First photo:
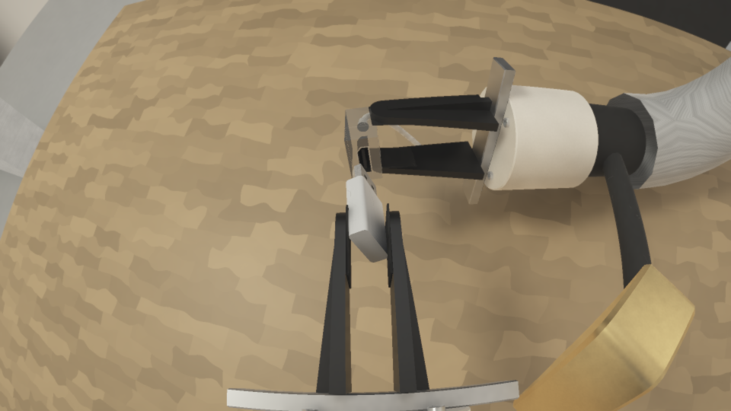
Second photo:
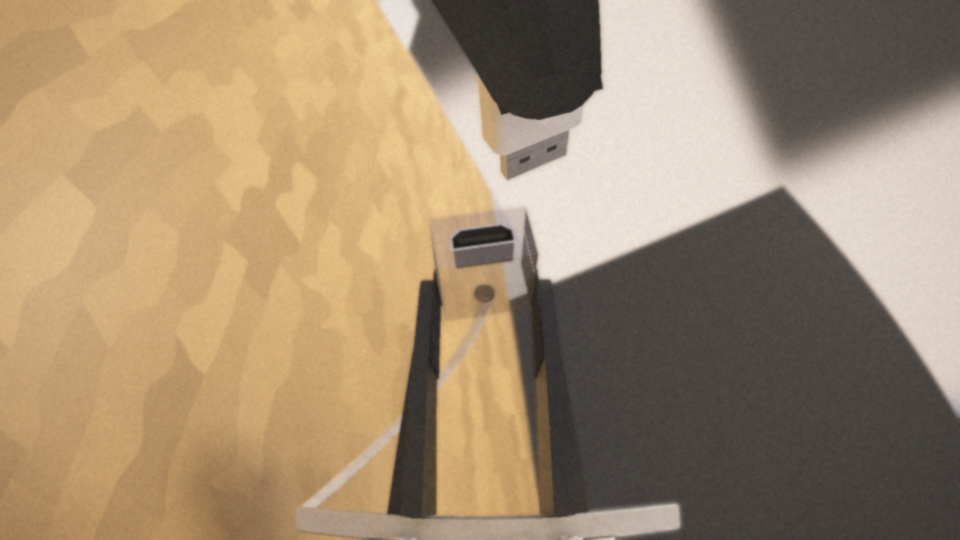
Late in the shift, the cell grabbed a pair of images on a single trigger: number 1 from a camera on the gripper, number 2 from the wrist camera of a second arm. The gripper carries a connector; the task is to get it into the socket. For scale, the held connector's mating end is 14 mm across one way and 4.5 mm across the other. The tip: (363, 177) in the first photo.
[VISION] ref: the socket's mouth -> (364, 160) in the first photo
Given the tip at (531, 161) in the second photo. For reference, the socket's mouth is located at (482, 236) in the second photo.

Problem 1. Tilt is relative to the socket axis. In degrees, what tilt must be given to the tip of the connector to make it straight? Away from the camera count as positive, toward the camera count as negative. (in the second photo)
-2°

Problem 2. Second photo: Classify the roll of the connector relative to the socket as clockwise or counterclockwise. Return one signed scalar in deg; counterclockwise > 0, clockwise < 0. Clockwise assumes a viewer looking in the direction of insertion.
19

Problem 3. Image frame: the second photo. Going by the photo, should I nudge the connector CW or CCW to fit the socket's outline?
Nudge it 19° CW.
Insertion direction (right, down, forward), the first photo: [-0.03, -0.71, 0.70]
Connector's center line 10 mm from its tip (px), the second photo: (533, 125)
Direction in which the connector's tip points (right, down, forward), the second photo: [0.06, 0.49, 0.87]
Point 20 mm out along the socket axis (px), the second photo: (480, 179)
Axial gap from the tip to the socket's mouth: 23.9 mm

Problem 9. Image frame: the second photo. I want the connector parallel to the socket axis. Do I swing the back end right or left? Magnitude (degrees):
Right, 2°
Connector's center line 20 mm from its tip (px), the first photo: (366, 215)
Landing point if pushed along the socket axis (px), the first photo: (362, 141)
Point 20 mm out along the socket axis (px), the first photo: (365, 189)

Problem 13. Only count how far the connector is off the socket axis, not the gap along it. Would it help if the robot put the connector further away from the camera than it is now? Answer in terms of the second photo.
No
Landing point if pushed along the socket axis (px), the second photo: (525, 231)

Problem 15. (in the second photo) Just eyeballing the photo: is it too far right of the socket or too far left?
It's too far right.
